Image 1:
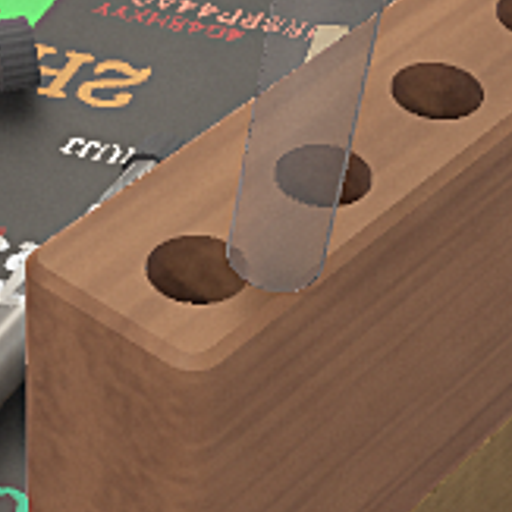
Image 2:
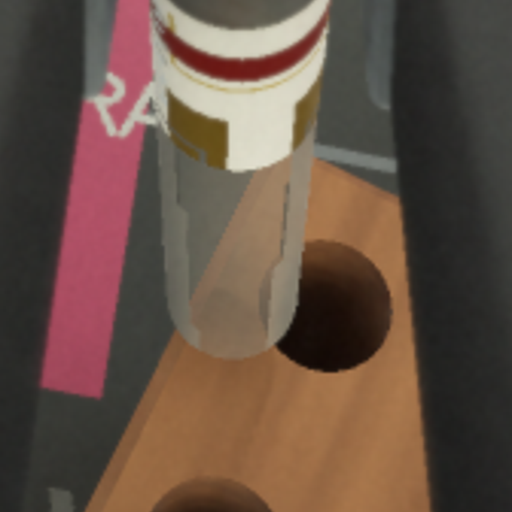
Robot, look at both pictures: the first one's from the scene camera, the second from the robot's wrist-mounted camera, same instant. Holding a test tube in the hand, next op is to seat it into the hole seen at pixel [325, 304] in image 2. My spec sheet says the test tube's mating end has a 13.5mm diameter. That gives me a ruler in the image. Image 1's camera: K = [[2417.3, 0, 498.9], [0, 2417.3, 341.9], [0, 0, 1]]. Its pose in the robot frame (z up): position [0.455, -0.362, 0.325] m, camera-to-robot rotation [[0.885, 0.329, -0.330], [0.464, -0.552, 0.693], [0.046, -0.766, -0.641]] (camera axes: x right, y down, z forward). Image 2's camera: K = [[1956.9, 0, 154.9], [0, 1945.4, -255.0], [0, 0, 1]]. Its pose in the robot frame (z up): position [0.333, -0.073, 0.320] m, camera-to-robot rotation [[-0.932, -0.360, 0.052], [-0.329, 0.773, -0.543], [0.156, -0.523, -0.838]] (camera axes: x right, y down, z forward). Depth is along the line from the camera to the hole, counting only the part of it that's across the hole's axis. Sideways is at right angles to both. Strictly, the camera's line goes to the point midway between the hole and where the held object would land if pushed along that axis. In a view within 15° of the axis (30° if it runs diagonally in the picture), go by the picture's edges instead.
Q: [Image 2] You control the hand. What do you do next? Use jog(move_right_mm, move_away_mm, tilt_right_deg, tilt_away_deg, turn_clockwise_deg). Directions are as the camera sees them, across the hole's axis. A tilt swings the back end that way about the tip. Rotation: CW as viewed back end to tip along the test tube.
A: jog(9.4, 4.4, 5, 2, 0)
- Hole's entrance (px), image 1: (197,269)
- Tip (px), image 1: (274,261)
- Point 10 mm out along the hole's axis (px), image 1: (200,213)
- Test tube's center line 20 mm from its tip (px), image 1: (297,150)
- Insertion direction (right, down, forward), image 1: [-0.12, 0.72, 0.68]
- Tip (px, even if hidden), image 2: (231,297)
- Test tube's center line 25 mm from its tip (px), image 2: (233,209)
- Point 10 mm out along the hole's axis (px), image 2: (339,272)
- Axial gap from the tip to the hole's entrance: 4 mm
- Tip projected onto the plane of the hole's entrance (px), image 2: (228,308)
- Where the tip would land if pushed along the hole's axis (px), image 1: (272,280)
